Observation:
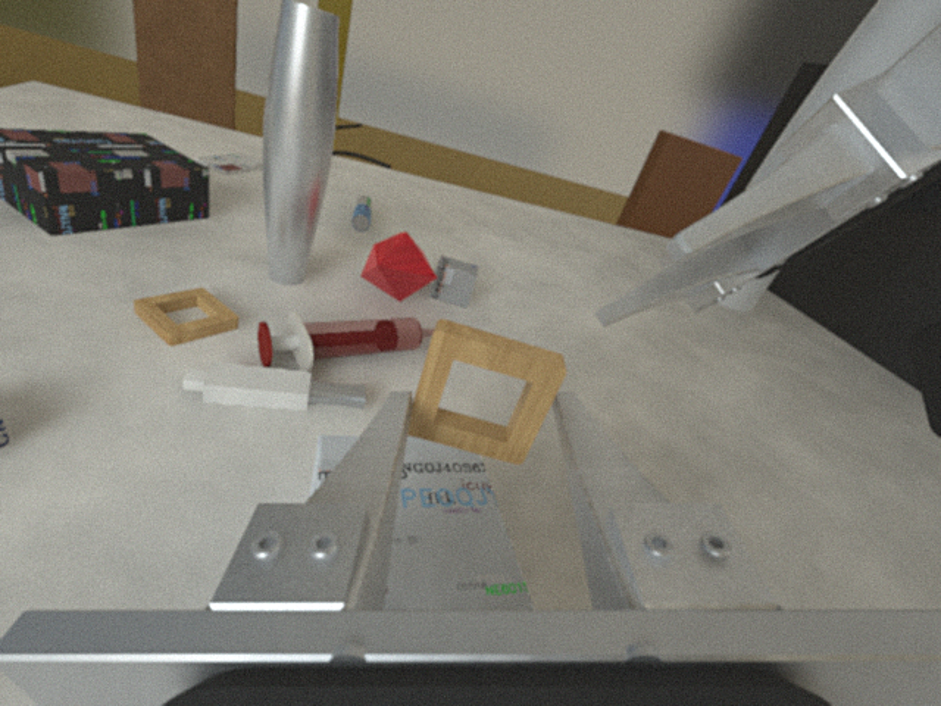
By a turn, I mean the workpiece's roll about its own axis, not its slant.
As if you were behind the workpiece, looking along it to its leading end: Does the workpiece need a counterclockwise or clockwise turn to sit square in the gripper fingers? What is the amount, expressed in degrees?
Counterclockwise, 17°

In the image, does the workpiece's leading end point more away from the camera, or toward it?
Away
